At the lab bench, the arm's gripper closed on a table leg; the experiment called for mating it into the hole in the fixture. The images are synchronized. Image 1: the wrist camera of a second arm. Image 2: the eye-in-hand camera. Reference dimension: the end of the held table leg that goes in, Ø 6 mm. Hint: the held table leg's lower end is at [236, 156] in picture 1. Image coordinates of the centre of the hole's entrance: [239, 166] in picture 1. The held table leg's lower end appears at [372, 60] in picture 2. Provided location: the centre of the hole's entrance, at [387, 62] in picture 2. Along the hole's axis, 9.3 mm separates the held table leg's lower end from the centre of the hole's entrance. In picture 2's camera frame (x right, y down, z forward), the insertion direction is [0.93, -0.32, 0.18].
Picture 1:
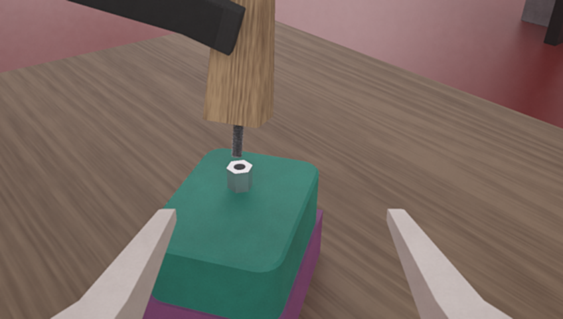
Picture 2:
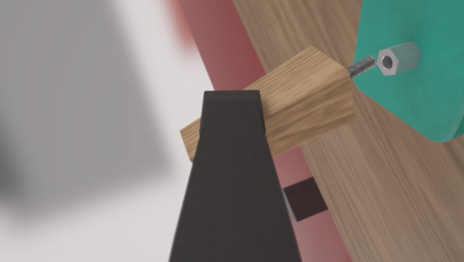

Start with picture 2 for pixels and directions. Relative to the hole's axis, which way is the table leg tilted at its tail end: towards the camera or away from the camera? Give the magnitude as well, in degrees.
Away, 8.5°
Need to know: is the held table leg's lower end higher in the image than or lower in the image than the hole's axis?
Higher
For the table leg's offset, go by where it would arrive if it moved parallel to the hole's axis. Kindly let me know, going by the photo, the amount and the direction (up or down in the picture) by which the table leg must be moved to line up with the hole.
Down, 3.0 mm
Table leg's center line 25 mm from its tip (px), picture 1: [239, 112]
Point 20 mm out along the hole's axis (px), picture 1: [238, 135]
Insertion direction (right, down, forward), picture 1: [-0.02, 0.85, 0.53]
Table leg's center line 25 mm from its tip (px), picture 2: [327, 85]
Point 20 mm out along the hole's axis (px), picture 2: [352, 74]
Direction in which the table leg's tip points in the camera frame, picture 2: [0.88, -0.48, 0.02]
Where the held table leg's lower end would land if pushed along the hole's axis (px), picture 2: [388, 55]
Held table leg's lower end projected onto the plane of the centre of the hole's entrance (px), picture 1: [237, 170]
